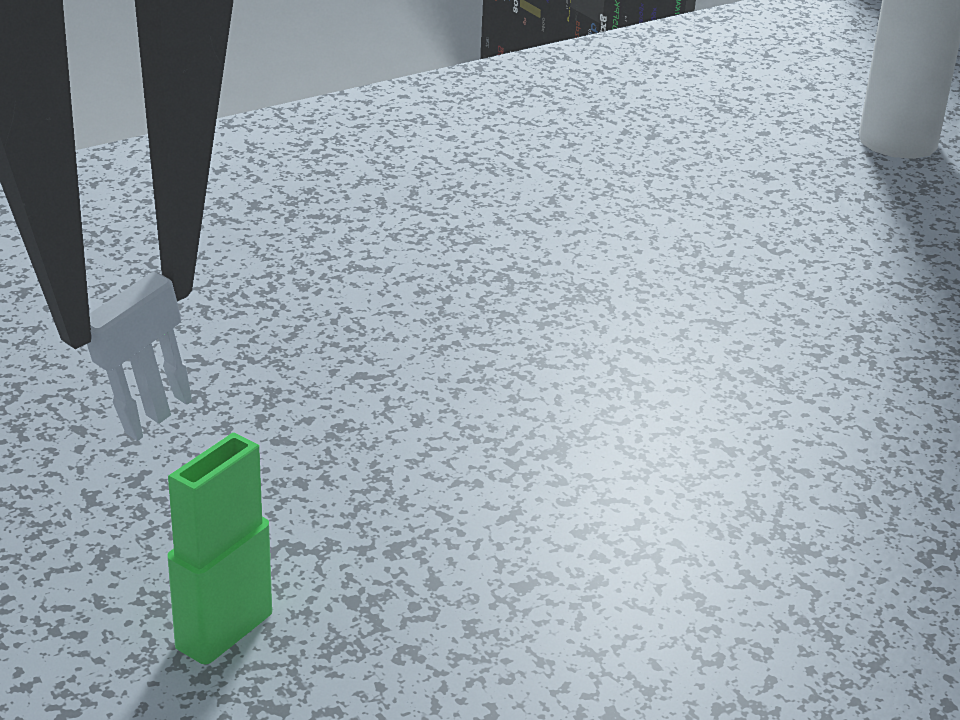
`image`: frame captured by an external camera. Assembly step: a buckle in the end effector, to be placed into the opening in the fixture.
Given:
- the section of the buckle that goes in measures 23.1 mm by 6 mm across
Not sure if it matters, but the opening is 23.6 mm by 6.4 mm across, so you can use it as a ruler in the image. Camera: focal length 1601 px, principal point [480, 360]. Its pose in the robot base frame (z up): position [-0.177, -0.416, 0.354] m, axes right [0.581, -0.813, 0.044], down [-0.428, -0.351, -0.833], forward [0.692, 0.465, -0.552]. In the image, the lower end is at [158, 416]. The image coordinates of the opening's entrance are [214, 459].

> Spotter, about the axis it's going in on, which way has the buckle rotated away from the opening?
Clockwise
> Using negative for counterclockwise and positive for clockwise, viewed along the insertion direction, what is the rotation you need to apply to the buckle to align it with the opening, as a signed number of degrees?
-6°
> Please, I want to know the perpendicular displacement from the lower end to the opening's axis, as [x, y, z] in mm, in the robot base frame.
[7.8, -13.4, 0.0]
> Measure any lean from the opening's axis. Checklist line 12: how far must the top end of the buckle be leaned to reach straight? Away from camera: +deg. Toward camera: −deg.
8°
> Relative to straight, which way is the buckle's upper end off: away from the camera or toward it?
Its upper end is off toward the camera.
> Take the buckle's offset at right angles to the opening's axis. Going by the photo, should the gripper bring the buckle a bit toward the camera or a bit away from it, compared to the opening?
A bit toward the camera, 4.4 mm.
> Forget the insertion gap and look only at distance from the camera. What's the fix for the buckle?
Move it toward the camera.
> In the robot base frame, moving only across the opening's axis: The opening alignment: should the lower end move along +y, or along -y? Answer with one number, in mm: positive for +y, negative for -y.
-13.4
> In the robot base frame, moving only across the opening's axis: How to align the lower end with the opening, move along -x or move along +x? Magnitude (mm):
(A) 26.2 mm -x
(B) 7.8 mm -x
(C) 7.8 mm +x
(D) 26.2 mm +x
C
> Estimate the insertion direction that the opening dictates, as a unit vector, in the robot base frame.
[0.00, 0.00, -1.00]
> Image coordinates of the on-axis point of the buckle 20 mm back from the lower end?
[144, 365]
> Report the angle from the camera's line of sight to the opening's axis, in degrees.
53
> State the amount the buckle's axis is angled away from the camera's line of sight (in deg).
48
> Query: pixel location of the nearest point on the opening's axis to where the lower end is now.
[211, 421]
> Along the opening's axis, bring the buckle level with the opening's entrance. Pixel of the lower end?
[162, 454]
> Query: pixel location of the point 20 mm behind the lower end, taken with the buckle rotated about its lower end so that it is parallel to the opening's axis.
[154, 358]
